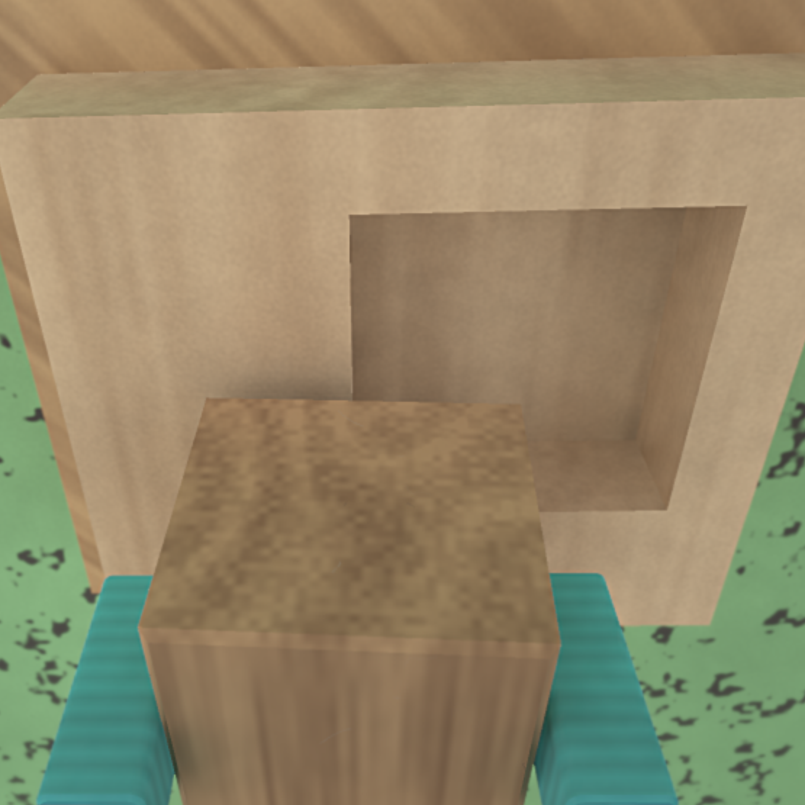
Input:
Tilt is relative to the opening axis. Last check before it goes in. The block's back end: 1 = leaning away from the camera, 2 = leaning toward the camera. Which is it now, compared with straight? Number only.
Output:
1

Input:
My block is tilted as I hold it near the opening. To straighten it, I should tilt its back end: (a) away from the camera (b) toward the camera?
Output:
b

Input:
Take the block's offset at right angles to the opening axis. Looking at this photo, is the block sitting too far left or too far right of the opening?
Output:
It's sitting too far left.

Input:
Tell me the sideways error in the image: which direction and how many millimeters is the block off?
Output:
Left, 25 mm

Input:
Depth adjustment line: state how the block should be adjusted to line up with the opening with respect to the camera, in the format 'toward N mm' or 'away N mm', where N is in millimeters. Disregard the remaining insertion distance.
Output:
toward 15 mm

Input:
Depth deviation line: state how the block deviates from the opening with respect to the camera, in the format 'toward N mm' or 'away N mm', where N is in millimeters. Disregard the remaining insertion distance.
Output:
away 15 mm

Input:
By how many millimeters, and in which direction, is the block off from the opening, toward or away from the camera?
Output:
15 mm away from the camera

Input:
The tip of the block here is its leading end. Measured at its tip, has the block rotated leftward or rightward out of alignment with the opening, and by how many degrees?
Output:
Rightward, 4°

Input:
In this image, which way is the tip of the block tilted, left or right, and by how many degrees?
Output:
Right, 4 degrees
